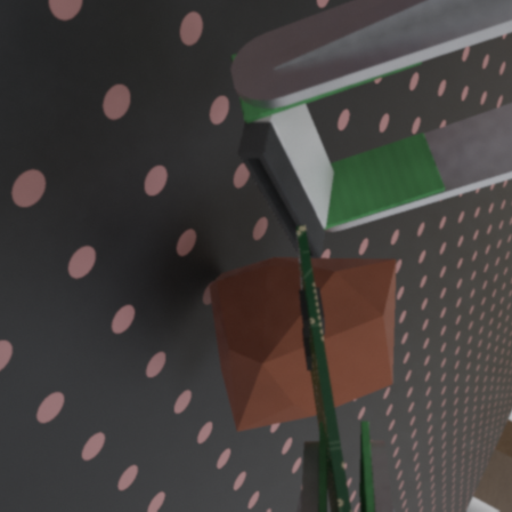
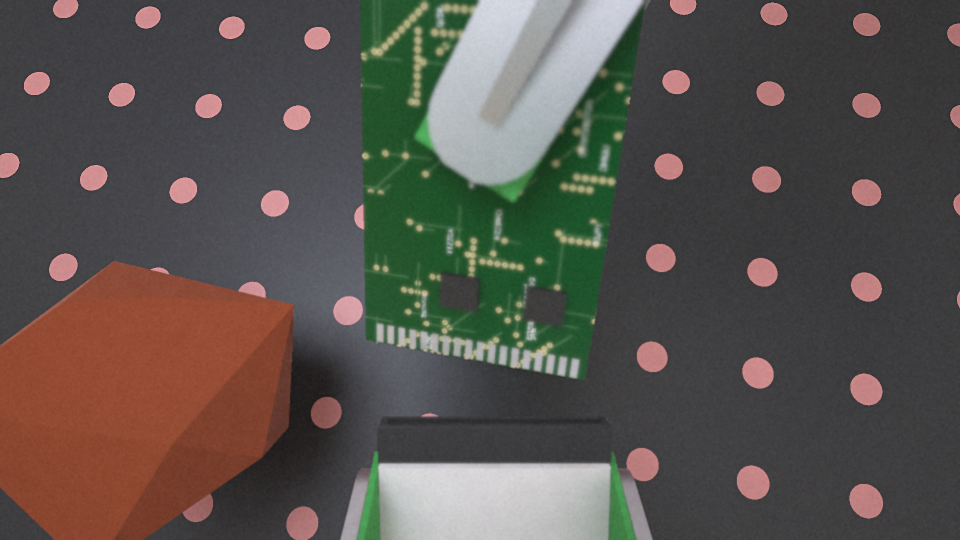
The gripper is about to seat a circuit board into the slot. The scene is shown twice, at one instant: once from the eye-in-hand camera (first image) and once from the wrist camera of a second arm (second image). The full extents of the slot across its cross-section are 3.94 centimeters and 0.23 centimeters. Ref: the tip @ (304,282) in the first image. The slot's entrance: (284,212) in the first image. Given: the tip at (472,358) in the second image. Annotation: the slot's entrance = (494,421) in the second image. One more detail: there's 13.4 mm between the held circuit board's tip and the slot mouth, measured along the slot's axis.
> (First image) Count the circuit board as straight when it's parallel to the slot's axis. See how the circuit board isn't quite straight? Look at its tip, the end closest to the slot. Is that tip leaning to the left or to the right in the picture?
Left
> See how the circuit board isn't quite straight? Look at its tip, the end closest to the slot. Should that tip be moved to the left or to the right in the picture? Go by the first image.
Right
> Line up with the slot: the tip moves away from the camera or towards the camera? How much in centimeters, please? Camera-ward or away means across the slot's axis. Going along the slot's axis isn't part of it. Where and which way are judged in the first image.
towards, 0.19 cm
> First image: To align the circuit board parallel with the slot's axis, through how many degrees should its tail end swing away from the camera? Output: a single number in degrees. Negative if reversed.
9
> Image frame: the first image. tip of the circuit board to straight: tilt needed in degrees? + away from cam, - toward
-9°
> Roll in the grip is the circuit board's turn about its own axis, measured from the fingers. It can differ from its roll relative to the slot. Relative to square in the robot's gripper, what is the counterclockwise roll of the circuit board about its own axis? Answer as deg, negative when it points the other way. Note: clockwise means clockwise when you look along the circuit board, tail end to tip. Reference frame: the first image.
0
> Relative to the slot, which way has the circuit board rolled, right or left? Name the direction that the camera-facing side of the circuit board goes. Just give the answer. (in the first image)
right
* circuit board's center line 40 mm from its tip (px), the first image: (336,492)
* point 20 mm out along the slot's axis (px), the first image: (267,305)
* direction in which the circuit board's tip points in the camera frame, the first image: [-0.16, -0.79, 0.59]
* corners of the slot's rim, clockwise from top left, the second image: (387,418), (600,418), (603,423), (386,423)
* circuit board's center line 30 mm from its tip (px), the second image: (483,191)
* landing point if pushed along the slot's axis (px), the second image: (472,432)
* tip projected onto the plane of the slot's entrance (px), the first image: (313,222)
